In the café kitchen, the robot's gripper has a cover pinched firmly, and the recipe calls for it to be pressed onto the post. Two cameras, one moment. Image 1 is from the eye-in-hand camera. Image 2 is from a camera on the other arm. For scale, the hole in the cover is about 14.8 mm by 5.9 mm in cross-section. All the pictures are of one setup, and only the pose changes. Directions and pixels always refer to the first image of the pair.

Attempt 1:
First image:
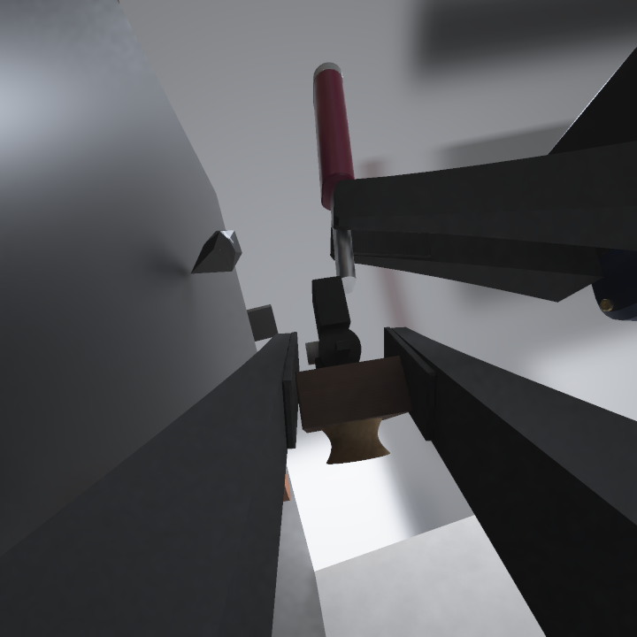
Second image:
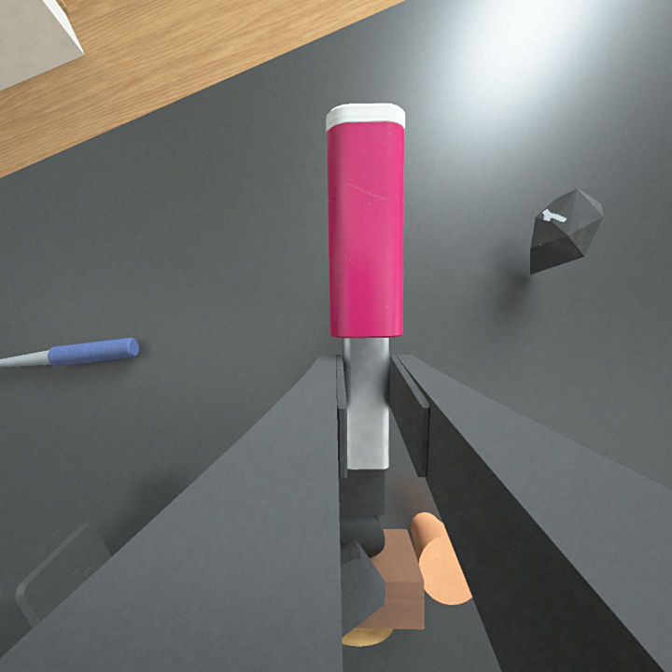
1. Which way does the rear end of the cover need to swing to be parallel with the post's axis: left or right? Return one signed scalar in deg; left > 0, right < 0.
6
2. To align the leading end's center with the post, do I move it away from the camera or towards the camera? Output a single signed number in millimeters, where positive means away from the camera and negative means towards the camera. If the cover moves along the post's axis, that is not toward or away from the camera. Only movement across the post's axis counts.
3.6
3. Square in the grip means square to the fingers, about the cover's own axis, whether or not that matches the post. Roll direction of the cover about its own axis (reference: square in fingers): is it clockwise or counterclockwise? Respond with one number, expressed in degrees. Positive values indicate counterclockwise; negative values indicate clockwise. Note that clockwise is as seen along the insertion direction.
0
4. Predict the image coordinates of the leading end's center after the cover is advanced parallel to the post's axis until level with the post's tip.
(325, 283)
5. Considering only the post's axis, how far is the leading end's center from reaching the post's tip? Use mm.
2.5 mm

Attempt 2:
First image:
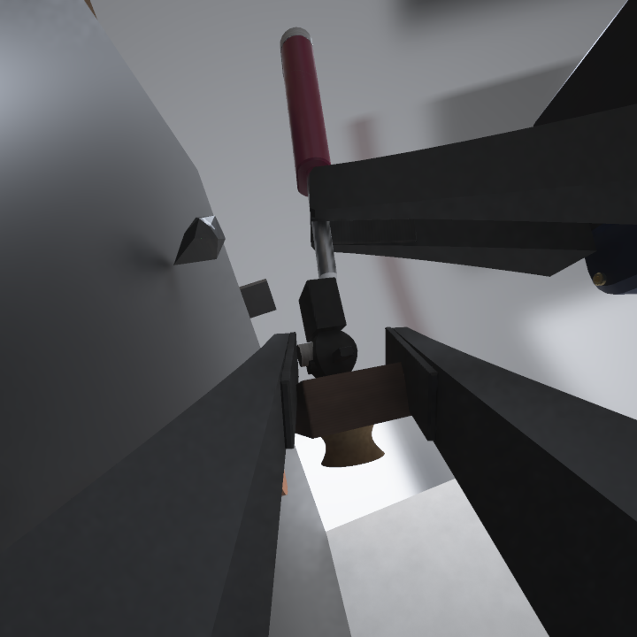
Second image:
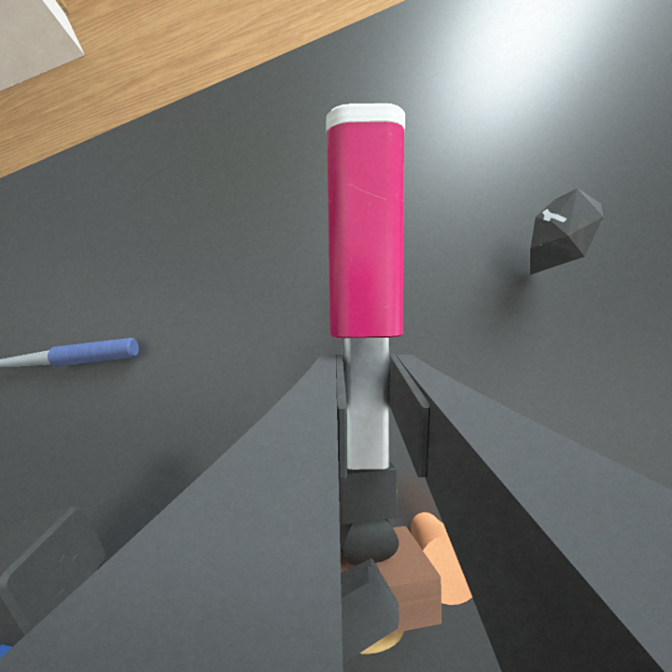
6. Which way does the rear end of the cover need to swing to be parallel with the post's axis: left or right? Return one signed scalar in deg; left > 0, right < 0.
5
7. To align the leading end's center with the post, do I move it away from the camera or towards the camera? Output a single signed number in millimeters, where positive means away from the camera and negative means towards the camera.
0.4
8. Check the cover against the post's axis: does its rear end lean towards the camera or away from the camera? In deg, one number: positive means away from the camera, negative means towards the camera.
1
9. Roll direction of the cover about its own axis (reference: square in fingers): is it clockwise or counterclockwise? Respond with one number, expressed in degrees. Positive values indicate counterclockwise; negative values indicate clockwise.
-11
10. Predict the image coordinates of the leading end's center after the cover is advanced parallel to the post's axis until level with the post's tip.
(314, 282)
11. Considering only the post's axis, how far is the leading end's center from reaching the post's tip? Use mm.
2.5 mm

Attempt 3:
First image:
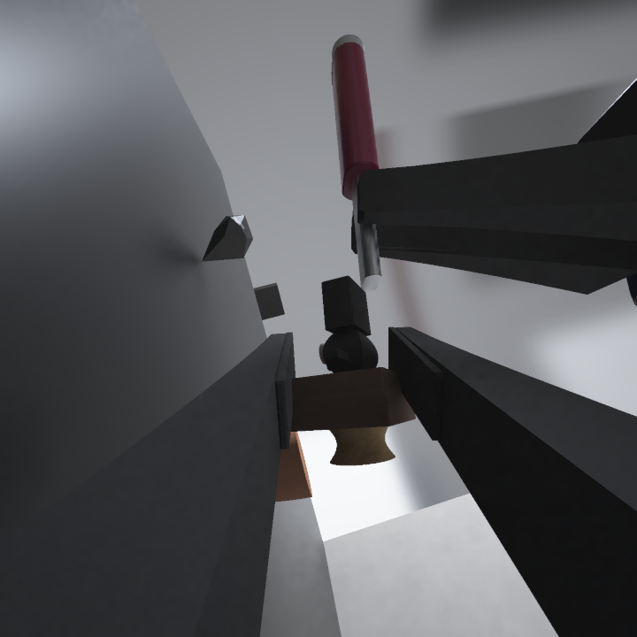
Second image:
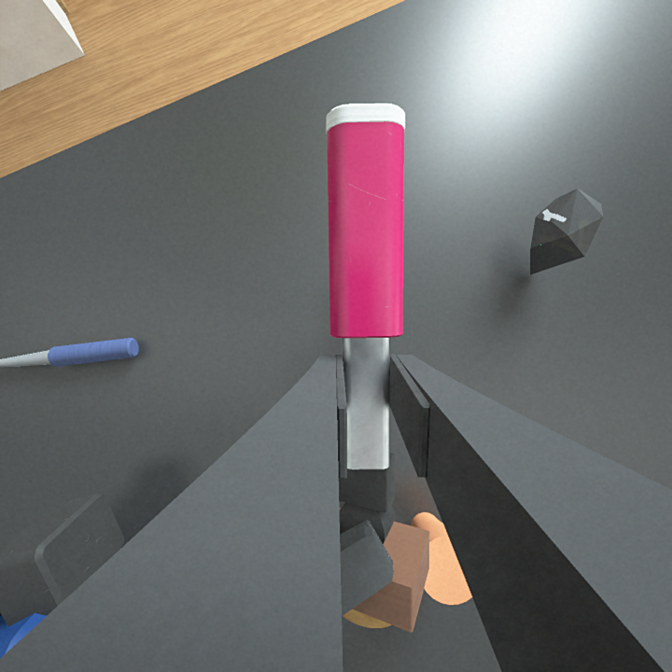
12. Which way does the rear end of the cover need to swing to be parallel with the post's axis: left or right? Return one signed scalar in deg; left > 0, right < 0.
1
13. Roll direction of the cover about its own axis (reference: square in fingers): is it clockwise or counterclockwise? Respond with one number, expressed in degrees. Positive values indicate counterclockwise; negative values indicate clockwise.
25
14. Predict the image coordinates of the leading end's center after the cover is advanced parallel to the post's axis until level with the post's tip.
(344, 285)
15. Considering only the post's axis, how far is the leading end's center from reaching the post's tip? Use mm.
0.7 mm

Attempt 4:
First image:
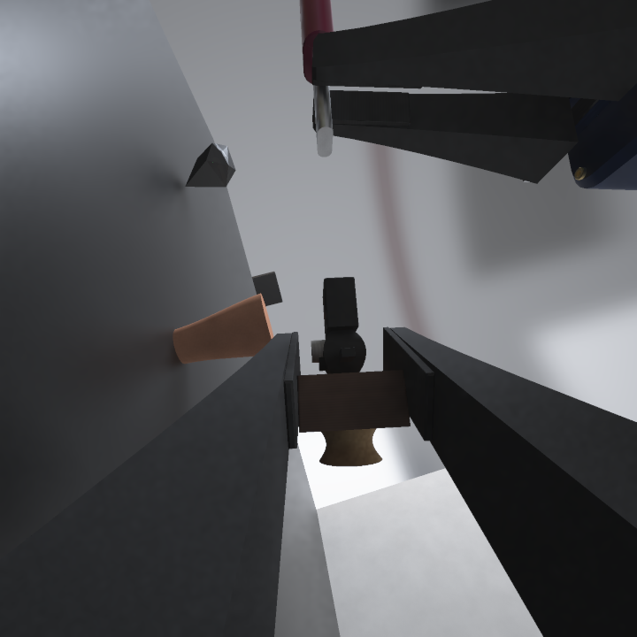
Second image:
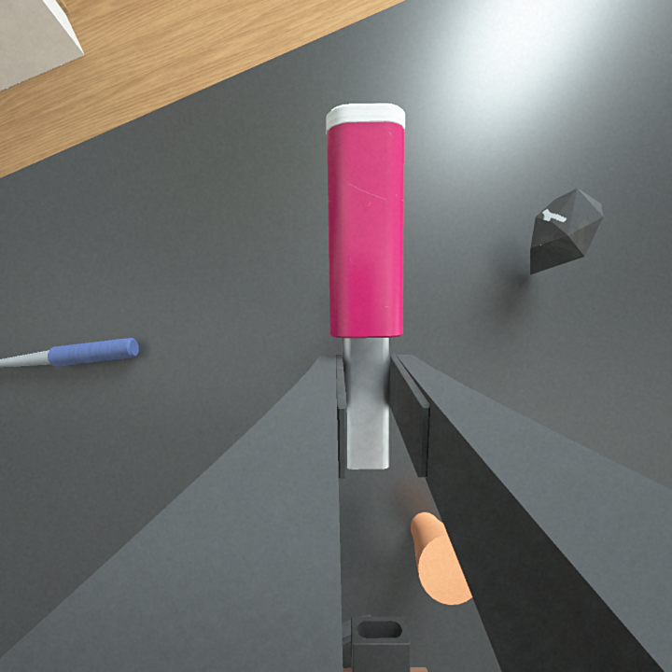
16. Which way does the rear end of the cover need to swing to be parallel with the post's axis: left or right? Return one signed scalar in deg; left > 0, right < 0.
0
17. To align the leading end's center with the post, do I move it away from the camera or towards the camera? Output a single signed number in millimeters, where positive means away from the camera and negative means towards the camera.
-4.1
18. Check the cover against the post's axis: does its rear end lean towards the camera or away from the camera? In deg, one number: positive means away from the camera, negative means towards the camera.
0
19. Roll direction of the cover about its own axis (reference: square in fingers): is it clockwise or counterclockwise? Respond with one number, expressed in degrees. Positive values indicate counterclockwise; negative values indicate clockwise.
0
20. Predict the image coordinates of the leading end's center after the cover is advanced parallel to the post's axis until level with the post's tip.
(326, 150)
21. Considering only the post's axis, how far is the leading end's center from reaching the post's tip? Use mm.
56.5 mm
